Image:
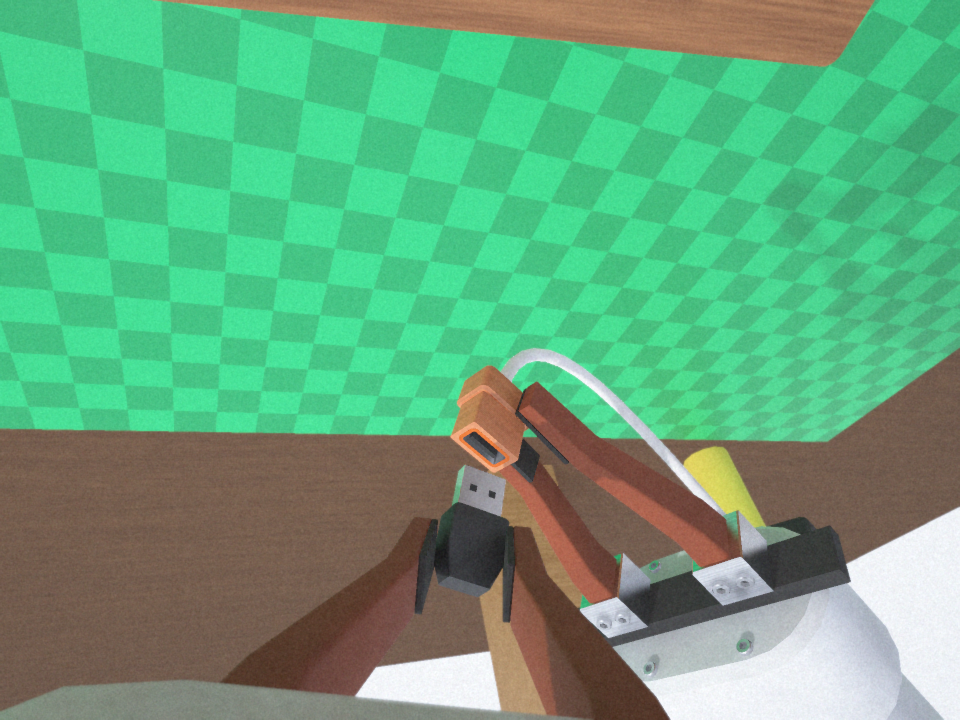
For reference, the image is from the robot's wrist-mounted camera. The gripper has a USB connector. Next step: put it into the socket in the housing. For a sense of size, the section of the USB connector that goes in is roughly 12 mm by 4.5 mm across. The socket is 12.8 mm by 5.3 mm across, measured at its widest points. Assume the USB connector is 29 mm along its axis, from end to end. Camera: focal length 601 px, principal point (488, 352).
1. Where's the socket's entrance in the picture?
(484, 448)
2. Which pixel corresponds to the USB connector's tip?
(482, 475)
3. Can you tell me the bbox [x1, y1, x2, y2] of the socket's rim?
[461, 430, 506, 465]
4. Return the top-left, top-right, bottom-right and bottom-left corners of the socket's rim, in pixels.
(461, 438), (474, 430), (506, 457), (493, 465)
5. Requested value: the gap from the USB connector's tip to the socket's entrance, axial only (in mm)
11.4 mm
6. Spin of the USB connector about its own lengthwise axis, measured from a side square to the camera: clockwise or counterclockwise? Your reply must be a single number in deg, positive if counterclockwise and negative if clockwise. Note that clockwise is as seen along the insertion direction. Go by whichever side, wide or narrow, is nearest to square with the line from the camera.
-21
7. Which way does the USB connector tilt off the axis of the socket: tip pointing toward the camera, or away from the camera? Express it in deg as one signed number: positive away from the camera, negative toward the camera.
-11
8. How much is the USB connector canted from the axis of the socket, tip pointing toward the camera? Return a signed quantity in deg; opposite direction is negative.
11
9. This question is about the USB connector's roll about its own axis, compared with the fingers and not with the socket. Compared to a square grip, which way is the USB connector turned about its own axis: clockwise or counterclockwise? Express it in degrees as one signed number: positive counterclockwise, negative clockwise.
-23
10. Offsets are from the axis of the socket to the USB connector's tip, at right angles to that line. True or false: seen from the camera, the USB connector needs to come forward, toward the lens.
False
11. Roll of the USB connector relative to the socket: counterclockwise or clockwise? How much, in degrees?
Counterclockwise, 17°
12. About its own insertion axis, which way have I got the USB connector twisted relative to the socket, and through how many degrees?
Counterclockwise, through 17 degrees.
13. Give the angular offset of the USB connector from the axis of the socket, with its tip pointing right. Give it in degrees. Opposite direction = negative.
-5
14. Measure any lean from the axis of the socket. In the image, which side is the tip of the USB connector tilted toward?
Left
